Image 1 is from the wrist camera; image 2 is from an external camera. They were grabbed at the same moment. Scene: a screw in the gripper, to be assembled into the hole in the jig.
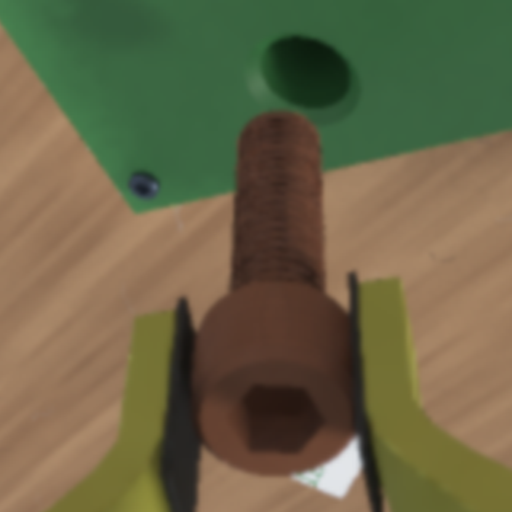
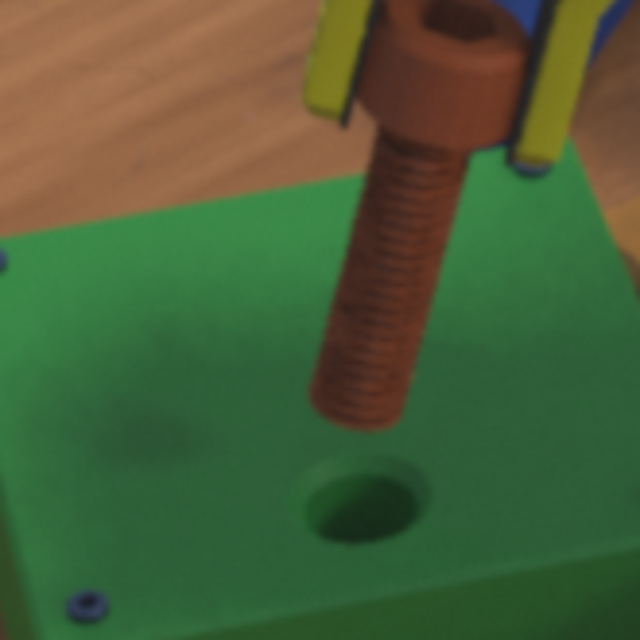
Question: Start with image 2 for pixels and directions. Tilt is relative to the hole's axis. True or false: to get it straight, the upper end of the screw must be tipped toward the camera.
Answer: True

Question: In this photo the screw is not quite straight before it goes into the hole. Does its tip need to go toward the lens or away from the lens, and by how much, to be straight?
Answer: Away from the lens, 5°

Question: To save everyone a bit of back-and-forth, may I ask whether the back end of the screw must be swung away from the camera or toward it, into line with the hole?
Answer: Toward

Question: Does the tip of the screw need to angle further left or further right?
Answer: Further right

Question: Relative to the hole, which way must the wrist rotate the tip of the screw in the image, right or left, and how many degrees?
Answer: Right, 17 degrees
